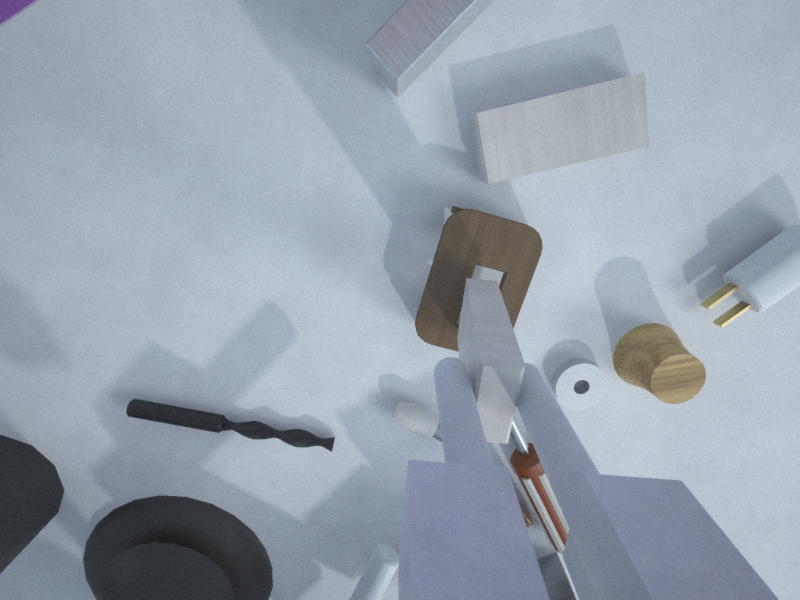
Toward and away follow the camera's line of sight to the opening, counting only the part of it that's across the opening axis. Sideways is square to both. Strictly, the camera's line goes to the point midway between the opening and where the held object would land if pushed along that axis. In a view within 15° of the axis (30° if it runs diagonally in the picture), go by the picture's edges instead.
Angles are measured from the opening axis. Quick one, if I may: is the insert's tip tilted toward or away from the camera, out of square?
Toward
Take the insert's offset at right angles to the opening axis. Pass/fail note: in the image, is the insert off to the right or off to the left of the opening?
Off to the left
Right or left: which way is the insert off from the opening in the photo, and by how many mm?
Left, 4 mm
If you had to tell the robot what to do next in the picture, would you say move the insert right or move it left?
I'd say move it right.
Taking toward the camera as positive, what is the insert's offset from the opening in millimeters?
-2 mm
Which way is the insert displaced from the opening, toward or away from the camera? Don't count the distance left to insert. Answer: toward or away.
away
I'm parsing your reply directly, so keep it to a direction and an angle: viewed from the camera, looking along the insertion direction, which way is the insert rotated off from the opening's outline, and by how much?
counterclockwise 11°
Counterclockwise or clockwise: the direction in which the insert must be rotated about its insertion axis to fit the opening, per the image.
clockwise
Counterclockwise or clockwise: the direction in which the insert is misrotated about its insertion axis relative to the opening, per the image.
counterclockwise
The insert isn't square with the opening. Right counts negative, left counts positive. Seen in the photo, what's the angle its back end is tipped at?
7°
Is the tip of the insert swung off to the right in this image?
Yes.
